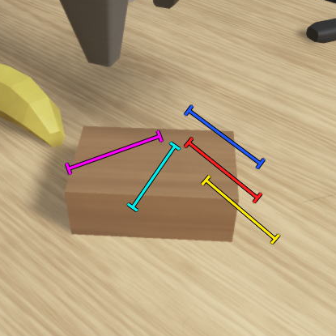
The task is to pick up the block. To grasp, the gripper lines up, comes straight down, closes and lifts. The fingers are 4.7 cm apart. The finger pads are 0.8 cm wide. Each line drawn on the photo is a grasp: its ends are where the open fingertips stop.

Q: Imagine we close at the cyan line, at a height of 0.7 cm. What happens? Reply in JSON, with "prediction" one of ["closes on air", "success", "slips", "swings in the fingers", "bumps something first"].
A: {"prediction": "bumps something first"}
